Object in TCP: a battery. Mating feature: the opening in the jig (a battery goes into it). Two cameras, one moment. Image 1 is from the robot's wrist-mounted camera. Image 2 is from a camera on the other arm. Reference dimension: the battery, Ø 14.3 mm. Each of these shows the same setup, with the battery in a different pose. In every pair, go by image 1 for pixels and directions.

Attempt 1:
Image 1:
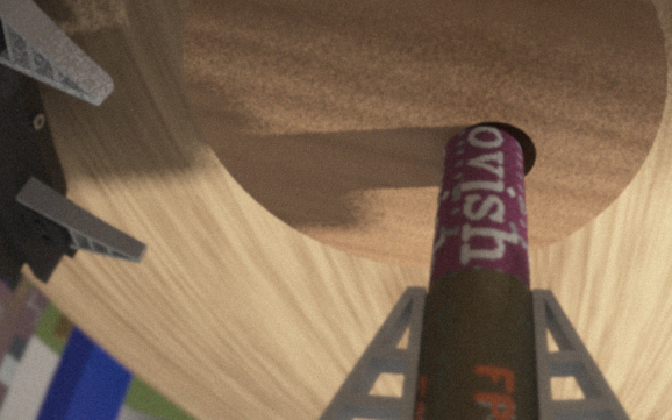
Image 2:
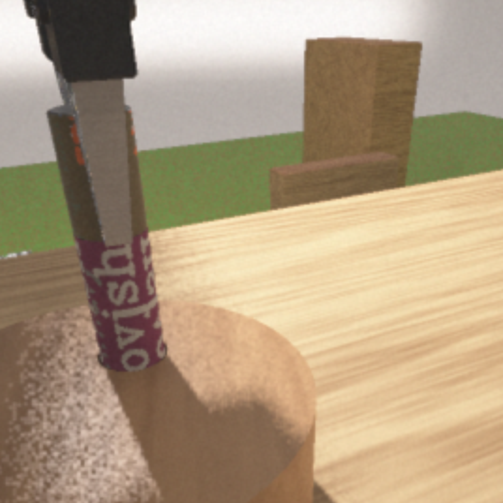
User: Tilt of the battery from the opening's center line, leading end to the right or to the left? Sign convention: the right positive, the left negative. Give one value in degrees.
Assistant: 0
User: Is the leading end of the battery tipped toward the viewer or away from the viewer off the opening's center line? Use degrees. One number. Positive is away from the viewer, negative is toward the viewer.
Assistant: 0
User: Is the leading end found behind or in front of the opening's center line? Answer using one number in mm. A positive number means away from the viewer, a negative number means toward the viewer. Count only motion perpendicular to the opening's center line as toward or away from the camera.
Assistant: 0
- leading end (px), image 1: (482,156)

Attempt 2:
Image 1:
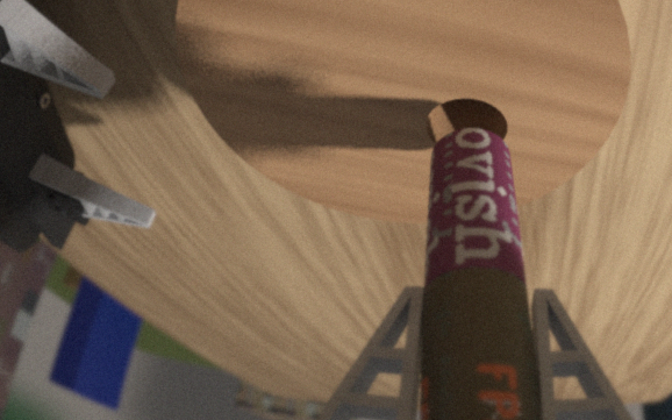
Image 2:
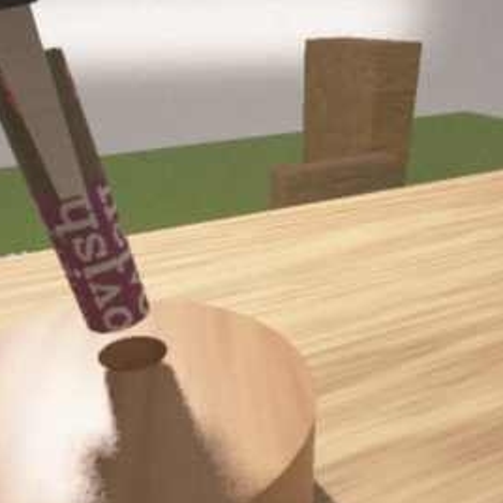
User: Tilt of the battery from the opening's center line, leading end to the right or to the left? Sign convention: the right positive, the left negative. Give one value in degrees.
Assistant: -3
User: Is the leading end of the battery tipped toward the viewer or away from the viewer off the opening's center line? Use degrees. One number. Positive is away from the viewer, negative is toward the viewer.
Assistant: 9
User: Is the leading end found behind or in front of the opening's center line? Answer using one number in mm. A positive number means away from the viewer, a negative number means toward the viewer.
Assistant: -1
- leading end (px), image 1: (470,158)

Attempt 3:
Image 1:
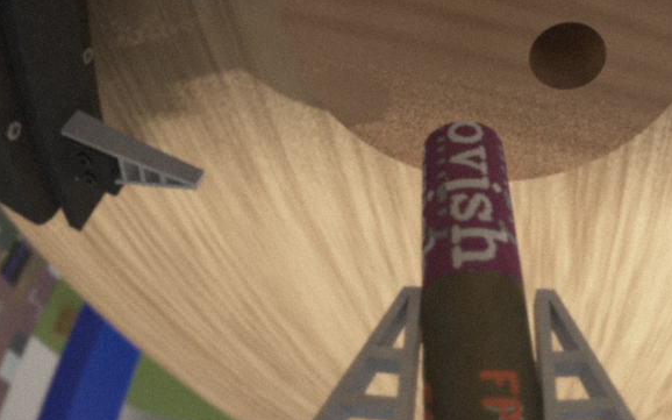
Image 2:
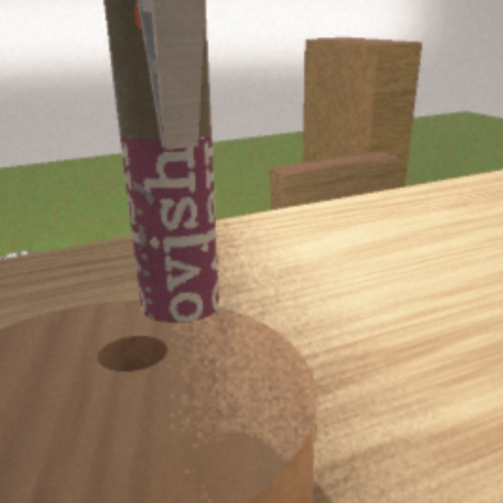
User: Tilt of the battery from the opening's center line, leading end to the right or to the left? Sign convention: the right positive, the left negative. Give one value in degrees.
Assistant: -4
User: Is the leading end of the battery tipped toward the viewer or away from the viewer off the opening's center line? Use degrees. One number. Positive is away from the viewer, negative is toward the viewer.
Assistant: -4
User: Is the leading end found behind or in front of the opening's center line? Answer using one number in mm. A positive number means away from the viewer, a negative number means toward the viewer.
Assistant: 5
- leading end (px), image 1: (462,150)

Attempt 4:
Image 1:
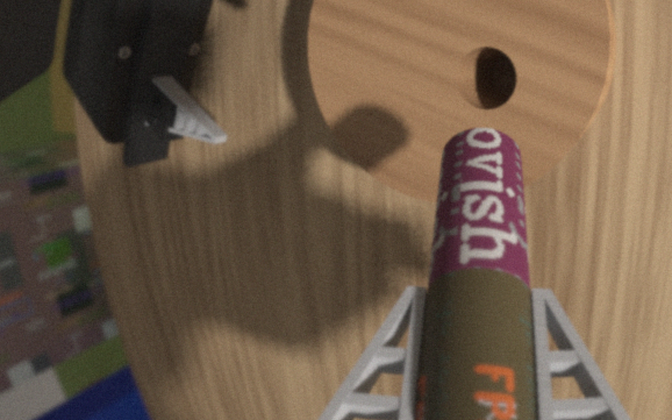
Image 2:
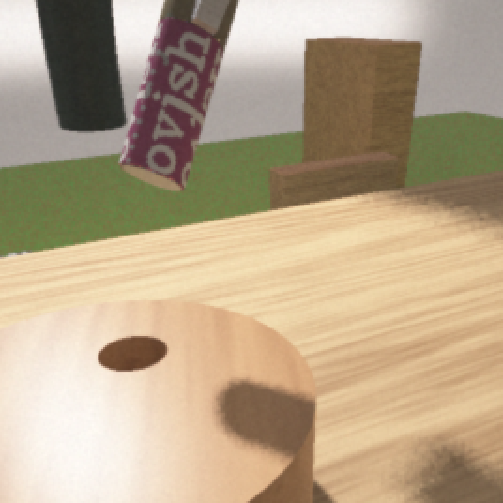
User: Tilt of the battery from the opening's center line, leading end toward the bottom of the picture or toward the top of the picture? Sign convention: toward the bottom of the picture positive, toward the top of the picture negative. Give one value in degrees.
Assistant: -34
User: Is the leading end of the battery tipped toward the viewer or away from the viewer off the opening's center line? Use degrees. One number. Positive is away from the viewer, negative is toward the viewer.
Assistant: 6
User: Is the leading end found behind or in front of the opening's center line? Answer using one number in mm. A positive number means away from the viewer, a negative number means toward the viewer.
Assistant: -6
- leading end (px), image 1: (481,157)

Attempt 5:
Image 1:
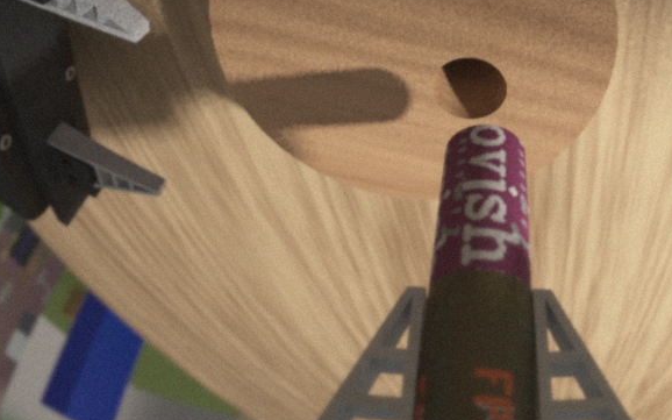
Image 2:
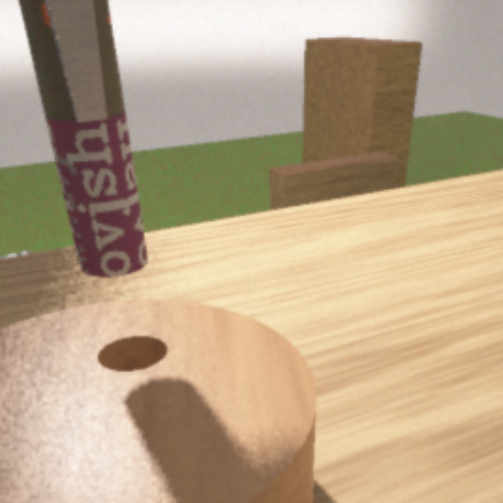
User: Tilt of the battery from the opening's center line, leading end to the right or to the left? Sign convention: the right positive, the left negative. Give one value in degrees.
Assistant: 0
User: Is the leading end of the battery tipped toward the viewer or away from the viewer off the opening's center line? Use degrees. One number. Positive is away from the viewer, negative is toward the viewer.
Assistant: 0
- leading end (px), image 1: (485,153)
